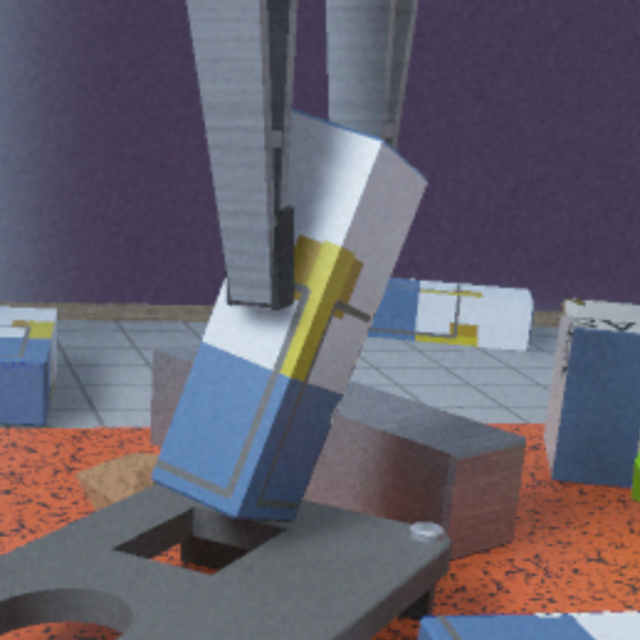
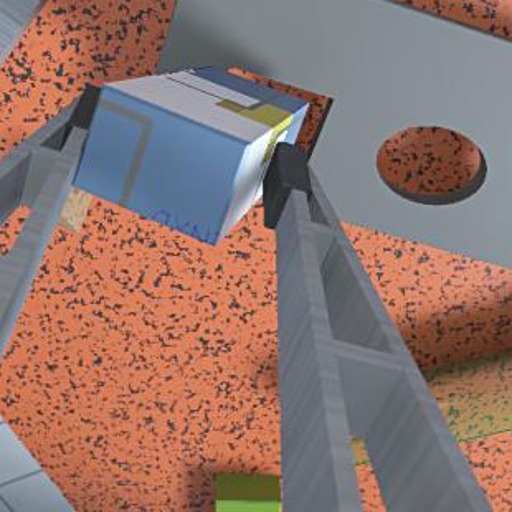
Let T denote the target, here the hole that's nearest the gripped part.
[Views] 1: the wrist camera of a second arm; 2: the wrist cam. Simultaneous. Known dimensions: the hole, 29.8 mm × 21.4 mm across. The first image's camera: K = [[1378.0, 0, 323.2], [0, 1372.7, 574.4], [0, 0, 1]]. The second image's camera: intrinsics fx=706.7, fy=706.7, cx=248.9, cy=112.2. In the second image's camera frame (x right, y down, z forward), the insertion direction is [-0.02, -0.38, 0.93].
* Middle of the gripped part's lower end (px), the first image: (223, 502)
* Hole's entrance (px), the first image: (202, 538)
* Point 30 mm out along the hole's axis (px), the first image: (209, 384)
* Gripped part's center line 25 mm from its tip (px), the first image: (270, 380)
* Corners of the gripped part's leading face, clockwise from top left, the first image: (154, 482), (215, 488), (288, 521), (233, 518)
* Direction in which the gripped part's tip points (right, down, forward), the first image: [-0.37, 0.92, 0.15]
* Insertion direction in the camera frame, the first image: [-0.08, 0.93, 0.37]
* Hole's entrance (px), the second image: (269, 118)
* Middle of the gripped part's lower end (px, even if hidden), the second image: (249, 117)
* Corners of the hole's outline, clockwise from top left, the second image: (229, 66), (334, 98), (307, 166), (205, 136)
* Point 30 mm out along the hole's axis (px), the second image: (275, 167)
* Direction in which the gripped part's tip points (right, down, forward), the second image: [0.21, -0.11, 0.97]
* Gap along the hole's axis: 5.7 mm
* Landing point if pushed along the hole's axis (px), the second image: (248, 109)
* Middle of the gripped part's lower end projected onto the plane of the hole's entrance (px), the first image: (222, 530)

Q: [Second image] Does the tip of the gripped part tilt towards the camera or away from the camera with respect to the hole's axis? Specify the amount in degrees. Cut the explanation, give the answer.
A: 17° away

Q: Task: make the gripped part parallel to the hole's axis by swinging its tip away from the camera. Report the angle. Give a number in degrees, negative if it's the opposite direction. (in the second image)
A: -17

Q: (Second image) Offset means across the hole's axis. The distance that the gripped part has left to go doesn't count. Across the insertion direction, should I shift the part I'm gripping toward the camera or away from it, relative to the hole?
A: I should shift it away from the camera.

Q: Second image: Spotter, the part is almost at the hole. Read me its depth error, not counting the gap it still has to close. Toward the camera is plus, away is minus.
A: +3.2 mm

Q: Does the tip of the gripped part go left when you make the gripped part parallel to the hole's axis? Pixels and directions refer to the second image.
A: Yes

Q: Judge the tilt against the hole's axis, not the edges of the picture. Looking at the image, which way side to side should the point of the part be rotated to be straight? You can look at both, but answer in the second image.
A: Left

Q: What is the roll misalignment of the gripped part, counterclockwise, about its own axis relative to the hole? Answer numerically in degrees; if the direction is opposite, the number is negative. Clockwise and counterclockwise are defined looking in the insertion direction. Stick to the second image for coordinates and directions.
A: 0

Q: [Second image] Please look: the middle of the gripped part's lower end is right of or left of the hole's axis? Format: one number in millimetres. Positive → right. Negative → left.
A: -5.4

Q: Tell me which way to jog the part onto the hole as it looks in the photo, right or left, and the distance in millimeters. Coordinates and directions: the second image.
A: Right, 5.4 millimeters

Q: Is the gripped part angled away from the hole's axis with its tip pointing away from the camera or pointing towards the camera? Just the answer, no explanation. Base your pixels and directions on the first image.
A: Towards

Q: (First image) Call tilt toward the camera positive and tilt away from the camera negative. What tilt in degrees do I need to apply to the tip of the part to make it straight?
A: -11°

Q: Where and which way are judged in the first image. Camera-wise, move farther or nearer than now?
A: Nearer

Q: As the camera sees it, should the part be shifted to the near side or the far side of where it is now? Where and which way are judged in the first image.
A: the near side
